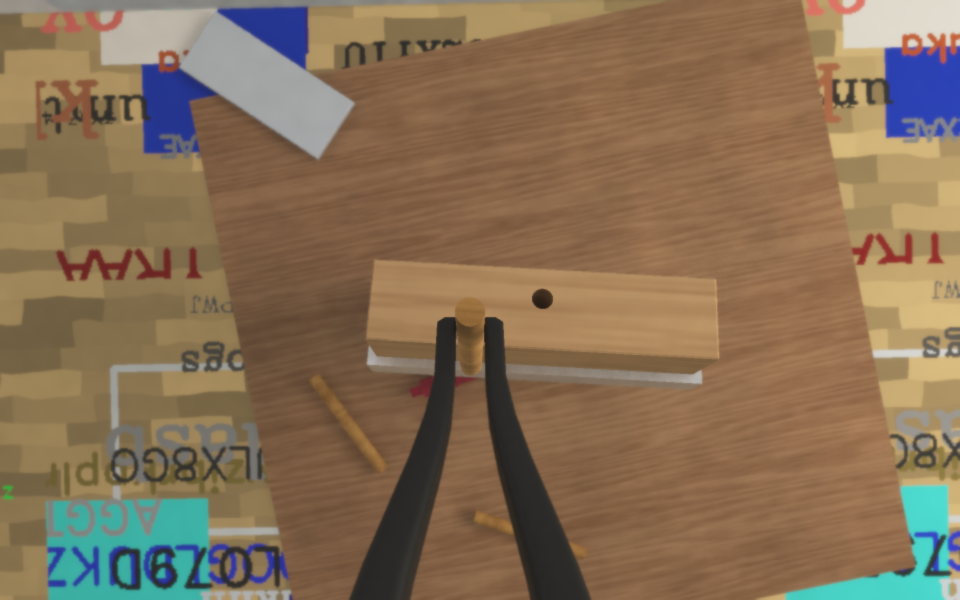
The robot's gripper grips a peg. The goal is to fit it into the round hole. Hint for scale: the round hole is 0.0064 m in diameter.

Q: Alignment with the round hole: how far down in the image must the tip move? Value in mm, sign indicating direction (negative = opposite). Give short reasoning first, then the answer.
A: Tip at (470, 364), round hole at (542, 298)
Gap along the axis ≈ 4.6 mm
Pushed straight in, it lands at (470, 367)
Its miss has a component of 69.1 px down in the image
Scale that way ≈ 3.28 px/mm
Offset = 69.1 / 3.28 = 21.1 mm
=> -21.1
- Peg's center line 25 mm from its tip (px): (470, 346)
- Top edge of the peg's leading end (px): (470, 354)
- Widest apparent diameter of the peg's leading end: 22 px
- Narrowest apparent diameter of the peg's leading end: 21 px
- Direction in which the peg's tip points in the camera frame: [-0.01, 0.27, 0.96]
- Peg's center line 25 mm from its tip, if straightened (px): (470, 346)
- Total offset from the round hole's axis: 30.1 mm
